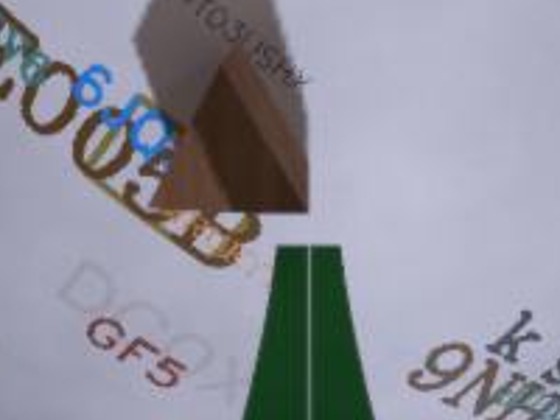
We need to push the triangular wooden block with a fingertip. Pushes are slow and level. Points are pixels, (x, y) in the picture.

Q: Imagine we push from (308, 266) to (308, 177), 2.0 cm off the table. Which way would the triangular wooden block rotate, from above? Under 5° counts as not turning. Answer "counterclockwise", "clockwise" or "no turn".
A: counterclockwise

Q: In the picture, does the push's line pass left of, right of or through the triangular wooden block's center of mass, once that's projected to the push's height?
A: Right of it

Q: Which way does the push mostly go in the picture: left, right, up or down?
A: up
